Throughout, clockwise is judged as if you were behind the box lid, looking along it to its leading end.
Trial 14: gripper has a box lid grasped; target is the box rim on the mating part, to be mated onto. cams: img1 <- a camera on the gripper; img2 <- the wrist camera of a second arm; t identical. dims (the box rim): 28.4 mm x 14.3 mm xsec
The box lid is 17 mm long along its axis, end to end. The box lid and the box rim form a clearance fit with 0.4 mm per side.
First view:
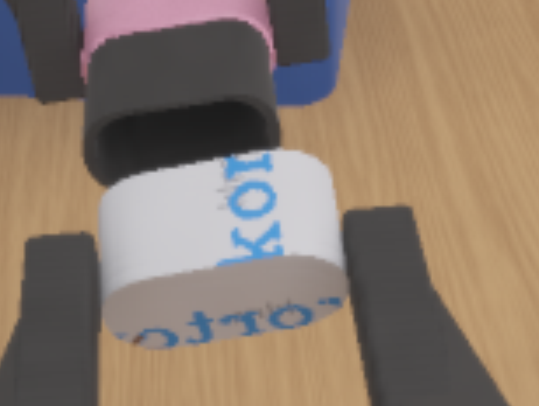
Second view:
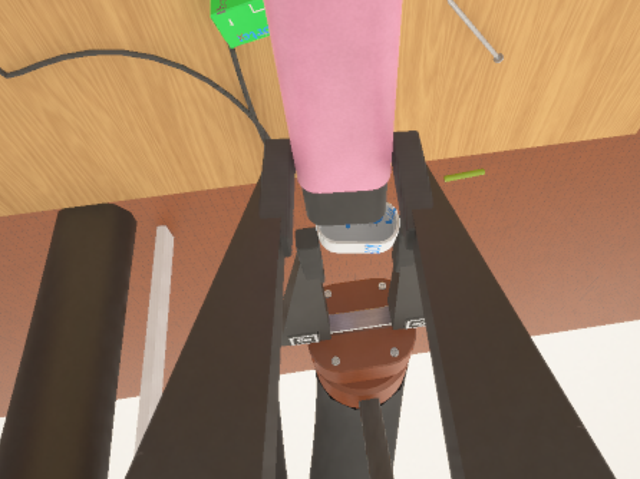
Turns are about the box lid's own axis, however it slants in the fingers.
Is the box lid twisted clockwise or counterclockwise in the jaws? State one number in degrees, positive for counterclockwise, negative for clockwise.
9
